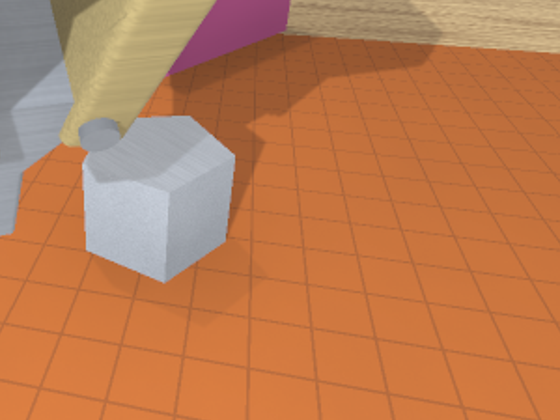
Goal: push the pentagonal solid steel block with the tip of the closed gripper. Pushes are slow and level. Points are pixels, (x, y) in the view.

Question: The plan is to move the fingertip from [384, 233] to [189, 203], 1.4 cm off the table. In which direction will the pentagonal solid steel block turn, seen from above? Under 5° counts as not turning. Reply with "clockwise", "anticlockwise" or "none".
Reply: none
